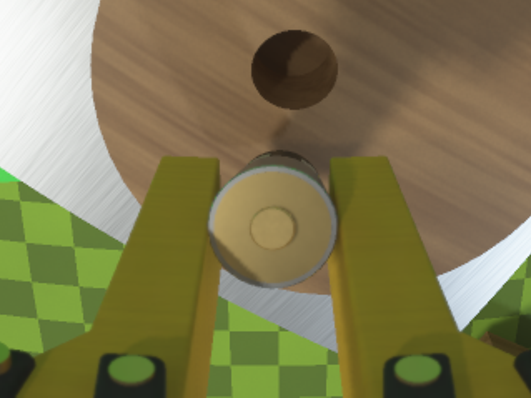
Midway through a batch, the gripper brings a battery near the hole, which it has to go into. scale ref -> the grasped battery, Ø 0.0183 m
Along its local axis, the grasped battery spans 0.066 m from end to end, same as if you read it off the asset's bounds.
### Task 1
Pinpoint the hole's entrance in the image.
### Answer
[294, 70]
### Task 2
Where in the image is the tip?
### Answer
[279, 190]
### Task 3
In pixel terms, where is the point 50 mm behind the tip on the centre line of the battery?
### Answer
[274, 216]
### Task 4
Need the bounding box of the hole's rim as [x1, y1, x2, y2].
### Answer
[251, 30, 337, 109]
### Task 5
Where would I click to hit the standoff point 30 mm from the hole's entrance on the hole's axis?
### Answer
[298, 126]
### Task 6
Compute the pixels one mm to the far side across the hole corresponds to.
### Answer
4.2
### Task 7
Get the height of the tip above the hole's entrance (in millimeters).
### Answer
11 mm
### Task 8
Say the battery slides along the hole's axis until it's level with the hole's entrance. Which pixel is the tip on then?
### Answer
[279, 167]
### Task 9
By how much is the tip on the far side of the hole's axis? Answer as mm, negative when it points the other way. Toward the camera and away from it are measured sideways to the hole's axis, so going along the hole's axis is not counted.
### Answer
24
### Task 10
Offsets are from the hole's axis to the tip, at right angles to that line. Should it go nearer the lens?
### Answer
Yes
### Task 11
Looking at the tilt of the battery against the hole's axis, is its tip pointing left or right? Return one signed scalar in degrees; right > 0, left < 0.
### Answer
0
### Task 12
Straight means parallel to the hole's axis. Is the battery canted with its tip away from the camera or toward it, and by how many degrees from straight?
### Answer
Tip away from the camera, 25°
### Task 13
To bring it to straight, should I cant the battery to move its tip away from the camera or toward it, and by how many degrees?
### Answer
Tip toward the camera, 25°
